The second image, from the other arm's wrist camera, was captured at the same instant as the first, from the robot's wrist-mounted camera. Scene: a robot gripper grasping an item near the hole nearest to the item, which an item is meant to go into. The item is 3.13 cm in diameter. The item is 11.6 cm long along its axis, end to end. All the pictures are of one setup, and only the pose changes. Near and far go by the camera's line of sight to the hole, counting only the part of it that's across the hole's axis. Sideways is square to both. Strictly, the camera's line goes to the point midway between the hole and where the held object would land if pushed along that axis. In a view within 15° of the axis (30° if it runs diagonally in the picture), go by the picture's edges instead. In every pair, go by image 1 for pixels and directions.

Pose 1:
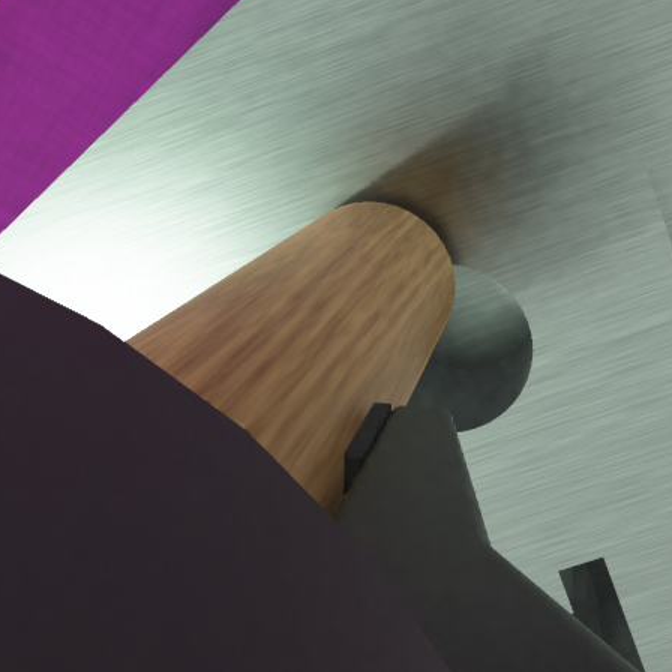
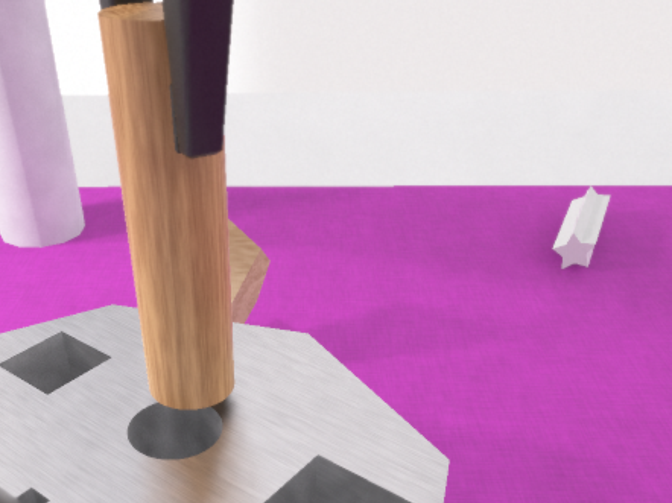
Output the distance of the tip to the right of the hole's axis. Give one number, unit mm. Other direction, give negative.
-18.1
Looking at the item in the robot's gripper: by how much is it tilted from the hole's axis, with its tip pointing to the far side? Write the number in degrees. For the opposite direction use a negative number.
0.0
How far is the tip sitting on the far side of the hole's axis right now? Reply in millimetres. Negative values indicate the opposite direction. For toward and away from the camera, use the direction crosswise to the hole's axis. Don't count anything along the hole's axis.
-6.0
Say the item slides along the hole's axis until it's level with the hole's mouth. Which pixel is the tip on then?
(376,279)
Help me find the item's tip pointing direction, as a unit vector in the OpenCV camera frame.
[0.05, -0.19, 0.98]

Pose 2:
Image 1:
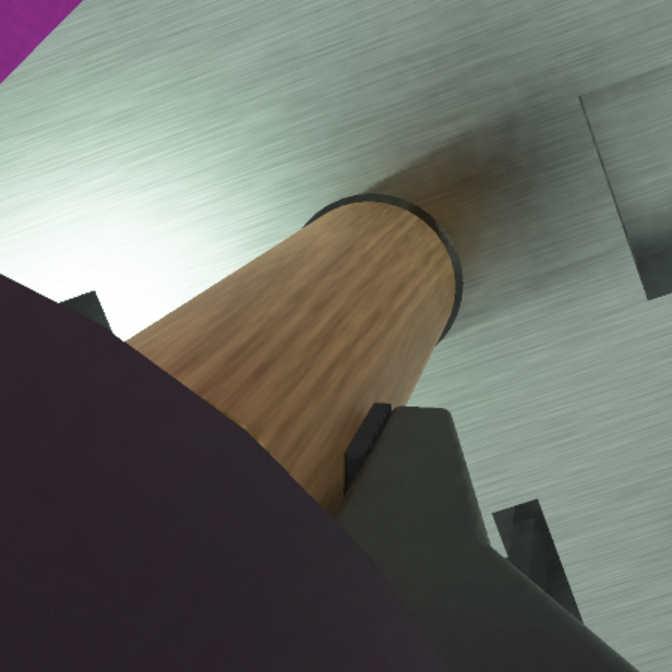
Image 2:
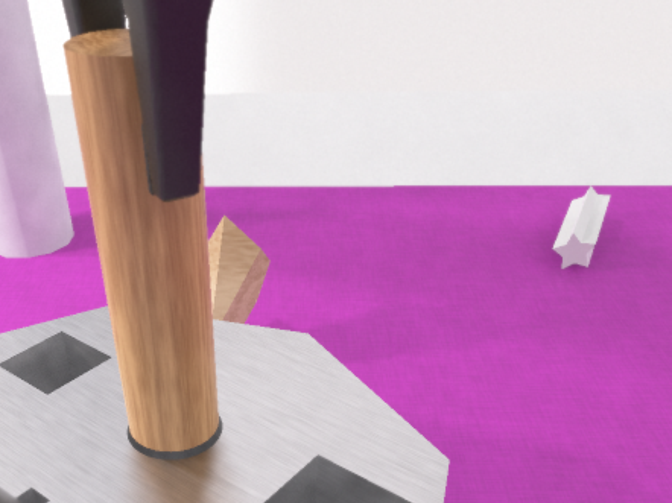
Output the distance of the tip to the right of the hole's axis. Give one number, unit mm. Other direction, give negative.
0.0
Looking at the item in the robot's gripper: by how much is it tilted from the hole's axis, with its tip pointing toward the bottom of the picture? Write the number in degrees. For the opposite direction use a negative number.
0.0
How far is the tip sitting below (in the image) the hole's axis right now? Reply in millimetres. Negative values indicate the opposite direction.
0.0
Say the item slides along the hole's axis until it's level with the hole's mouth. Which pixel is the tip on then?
(374,282)
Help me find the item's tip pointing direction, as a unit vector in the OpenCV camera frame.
[0.05, -0.19, 0.98]

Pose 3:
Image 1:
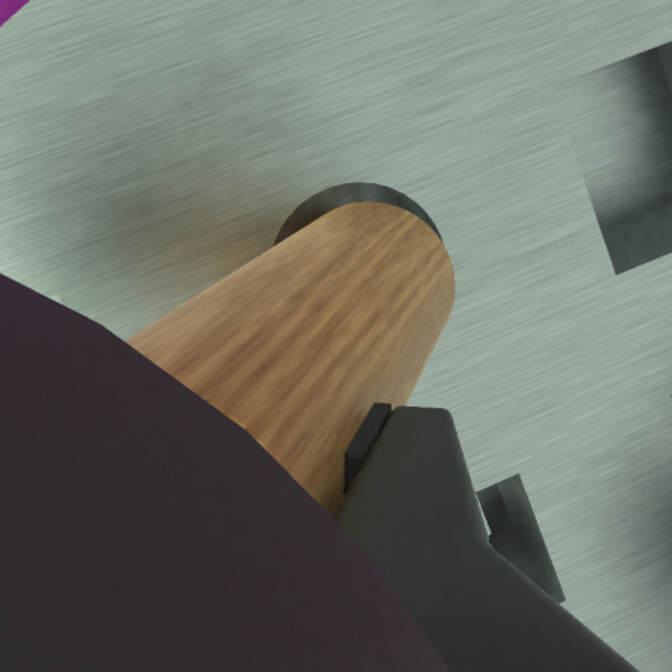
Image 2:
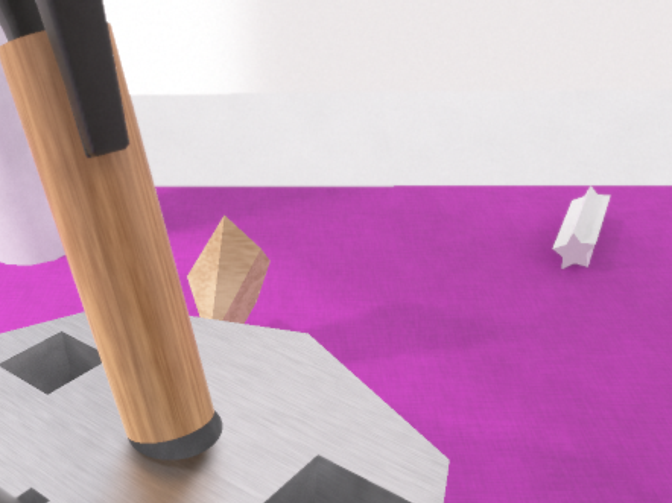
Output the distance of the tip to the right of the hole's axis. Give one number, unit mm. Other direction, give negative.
+1.5
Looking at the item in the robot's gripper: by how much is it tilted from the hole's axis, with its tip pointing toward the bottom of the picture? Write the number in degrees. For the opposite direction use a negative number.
-2.9
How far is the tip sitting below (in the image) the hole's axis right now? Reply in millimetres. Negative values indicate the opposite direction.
+2.0
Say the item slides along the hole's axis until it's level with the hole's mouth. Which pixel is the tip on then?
(368,281)
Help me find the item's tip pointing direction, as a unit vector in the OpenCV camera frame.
[0.05, -0.19, 0.98]
